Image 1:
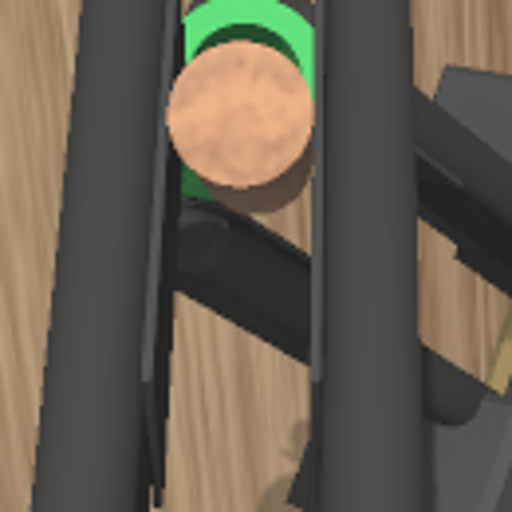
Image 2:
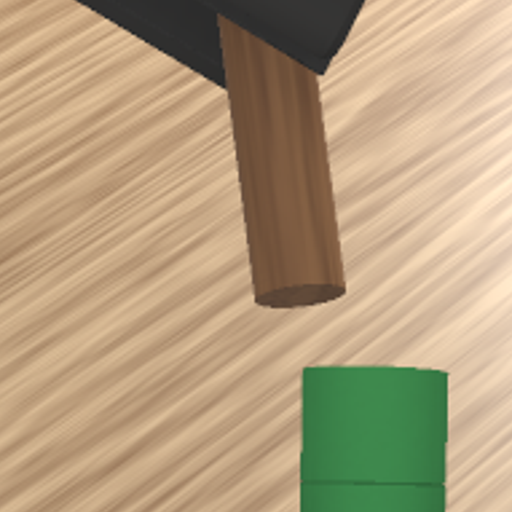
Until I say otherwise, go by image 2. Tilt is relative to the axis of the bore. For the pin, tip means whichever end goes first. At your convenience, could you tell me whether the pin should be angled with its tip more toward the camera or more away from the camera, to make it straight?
Away
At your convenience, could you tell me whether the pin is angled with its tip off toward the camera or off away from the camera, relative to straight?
Toward
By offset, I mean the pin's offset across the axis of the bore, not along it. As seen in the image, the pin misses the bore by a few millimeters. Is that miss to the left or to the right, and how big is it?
To the left, 6.7 mm
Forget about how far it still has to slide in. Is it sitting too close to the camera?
Yes
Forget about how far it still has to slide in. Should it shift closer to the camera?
No
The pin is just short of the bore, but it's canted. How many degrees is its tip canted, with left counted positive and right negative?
-8.5°
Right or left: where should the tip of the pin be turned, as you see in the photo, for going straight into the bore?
left
